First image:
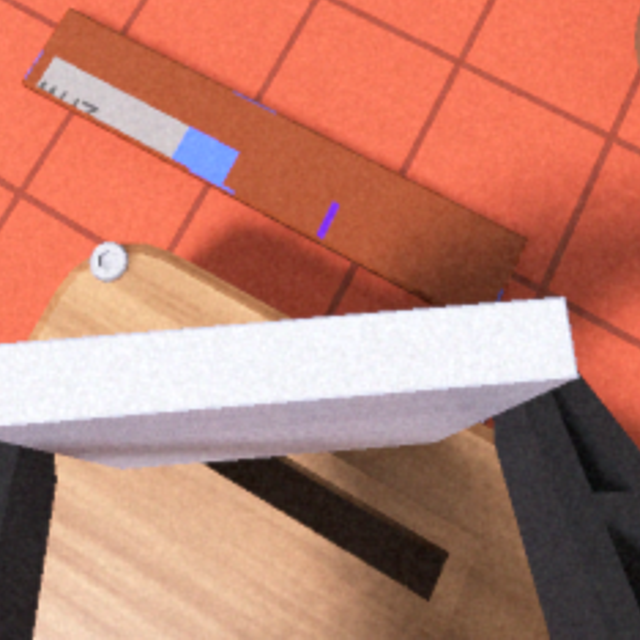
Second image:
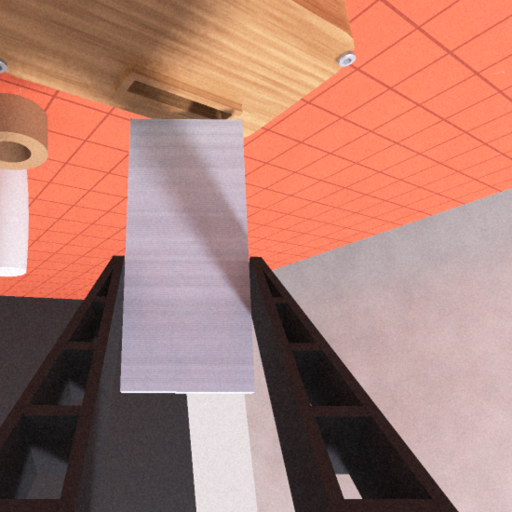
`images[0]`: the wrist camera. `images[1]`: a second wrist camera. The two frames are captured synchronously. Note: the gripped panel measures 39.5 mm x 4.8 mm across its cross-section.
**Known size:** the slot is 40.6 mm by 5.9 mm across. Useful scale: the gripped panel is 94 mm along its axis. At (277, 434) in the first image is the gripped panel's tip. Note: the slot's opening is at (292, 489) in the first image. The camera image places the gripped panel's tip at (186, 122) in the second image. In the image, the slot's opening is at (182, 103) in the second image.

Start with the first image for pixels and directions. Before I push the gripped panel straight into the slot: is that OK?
Not yet. Swing the gripped panel's back end 5.0° left and 2.6° up in the image, pivoting on its tip. Twist it 32.6° clockwise, as seen from its back end. Shift the gripped panel 1.7 mm right and 5.9 mm down in the image. Then slide it straight in.
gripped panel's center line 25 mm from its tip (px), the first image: (275, 423)
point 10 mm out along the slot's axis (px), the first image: (285, 483)
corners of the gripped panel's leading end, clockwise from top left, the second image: (130, 118), (242, 119), (240, 127), (131, 126)
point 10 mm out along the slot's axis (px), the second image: (184, 129)
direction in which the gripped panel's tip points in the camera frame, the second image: [0.00, -0.96, 0.29]
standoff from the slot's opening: 3.8 mm
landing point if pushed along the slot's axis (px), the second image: (185, 113)
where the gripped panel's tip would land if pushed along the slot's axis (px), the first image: (279, 437)
